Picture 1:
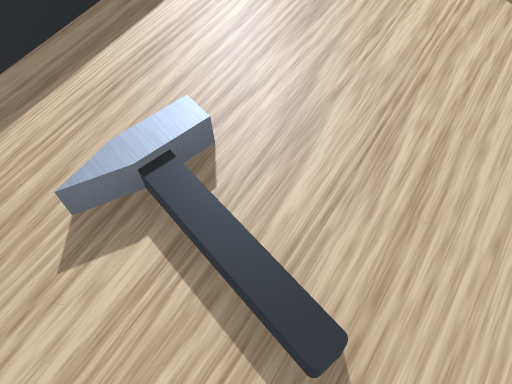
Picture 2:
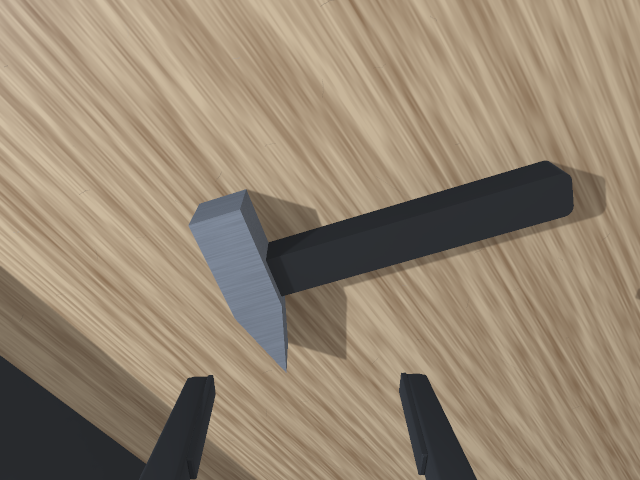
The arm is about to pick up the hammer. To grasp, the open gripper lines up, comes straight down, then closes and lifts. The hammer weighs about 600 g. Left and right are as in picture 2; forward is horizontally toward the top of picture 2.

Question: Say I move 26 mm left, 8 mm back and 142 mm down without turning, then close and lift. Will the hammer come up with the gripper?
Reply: No

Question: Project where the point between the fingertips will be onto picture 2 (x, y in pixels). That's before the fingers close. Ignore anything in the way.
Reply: (259, 203)

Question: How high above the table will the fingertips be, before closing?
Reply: 13 mm
